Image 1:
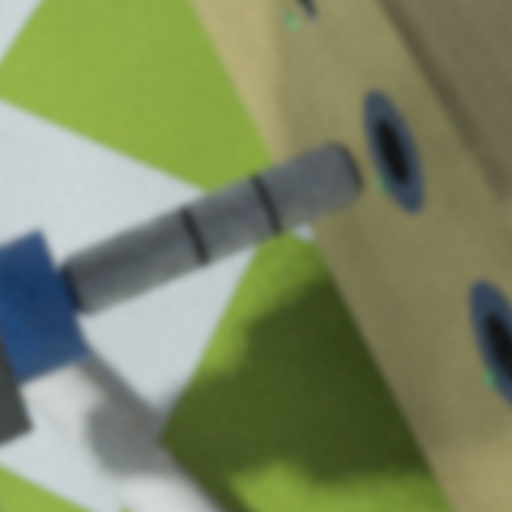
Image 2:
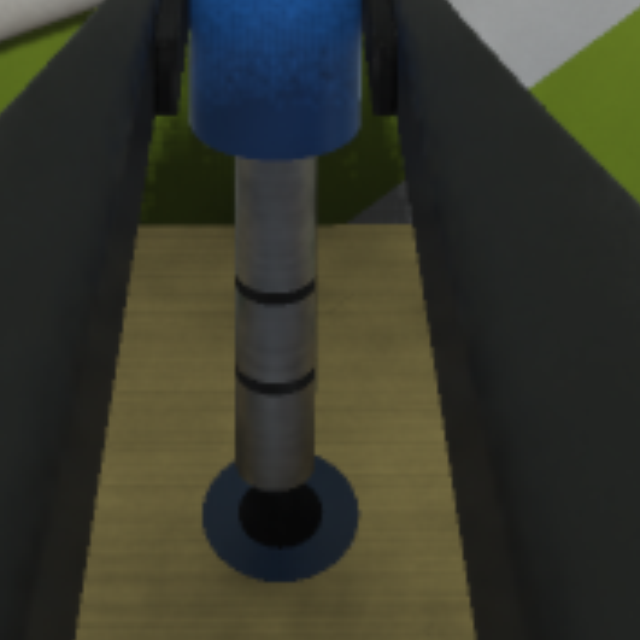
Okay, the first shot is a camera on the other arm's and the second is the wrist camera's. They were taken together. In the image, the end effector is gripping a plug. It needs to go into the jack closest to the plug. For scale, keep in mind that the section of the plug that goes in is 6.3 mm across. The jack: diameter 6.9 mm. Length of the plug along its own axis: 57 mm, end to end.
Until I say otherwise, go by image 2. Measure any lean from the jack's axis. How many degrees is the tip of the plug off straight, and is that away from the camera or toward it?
10.5°, toward the camera

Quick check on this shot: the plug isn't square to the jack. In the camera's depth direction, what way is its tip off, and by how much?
Toward the camera, 10.5°
